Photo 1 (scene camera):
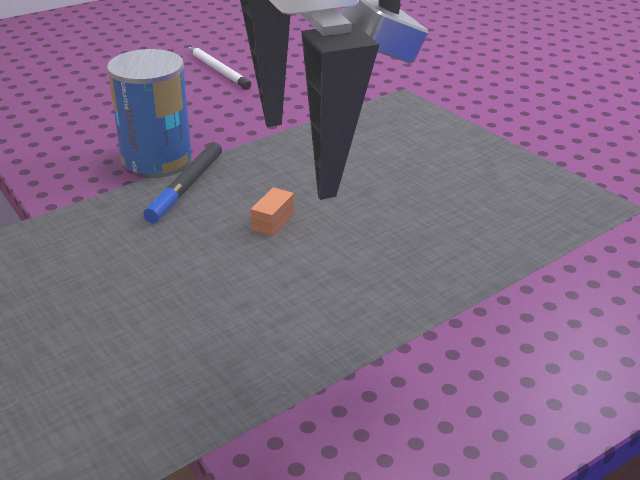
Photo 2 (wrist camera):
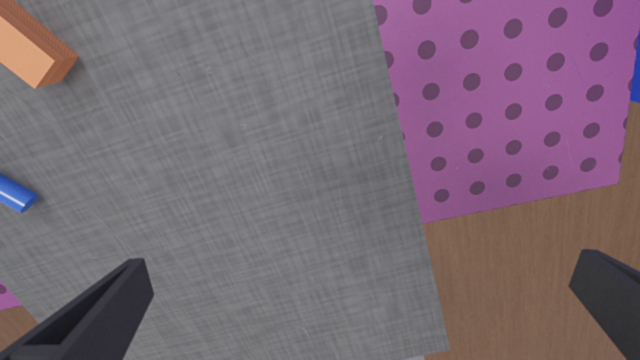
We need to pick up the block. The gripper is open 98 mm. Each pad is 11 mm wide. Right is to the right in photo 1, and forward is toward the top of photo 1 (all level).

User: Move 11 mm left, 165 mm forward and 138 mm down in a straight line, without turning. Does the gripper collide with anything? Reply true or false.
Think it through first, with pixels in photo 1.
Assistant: Path of the gripper's tip: (298, 158) to (290, 201)
Height above the table: 173 mm to 35 mm
Nothing is in the way.
Answer: false
